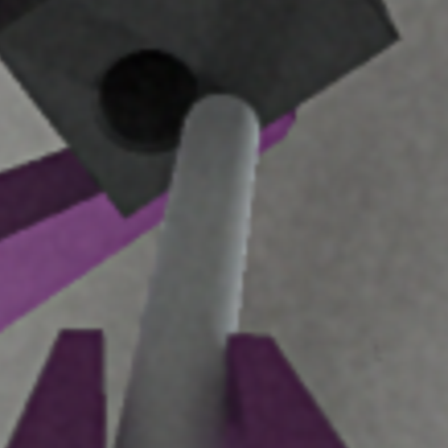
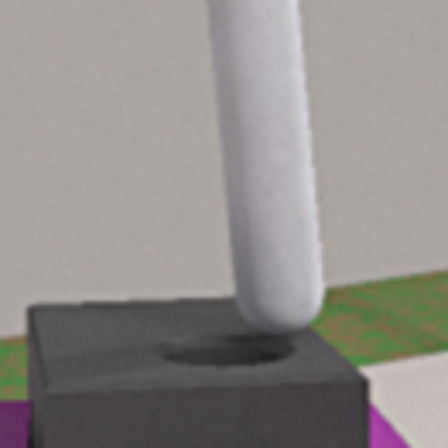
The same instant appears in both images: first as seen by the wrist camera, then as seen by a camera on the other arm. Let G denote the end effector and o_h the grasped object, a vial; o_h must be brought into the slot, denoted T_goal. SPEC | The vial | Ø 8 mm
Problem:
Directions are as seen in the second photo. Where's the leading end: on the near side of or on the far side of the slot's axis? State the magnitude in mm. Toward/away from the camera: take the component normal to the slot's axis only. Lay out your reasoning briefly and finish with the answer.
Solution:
The second photo: leading end at [282, 332], slot at [223, 350]
The first photo: leading end at [223, 118], slot at [149, 99]
Let g be the gap along the axis, d the offset away from the second photo's camera, and s the offset to the right in the second photo
s ≈ 5.3 mm
In the second photo it looks 1.6 mm out along the axis: 0.98 g + 0.21 d = 1.6
In the first photo it looks 7.8 mm across the axis (right is positive): 0.94 d + 0.34 s = 7.8
Solving: g = 0.3 mm, d = 6.4 mm
=> 6.4 mm to the far side
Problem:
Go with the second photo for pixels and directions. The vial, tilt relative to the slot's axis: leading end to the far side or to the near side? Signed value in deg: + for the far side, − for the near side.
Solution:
6
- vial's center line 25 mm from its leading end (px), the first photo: [207, 213]
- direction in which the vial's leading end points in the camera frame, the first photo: [0.16, -0.25, 0.96]
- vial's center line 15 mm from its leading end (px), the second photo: [267, 171]
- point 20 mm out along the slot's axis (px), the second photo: [219, 122]
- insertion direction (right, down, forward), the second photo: [0.02, 1.00, 0.03]
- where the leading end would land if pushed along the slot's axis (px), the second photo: [282, 334]
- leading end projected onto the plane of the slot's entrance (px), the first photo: [223, 117]
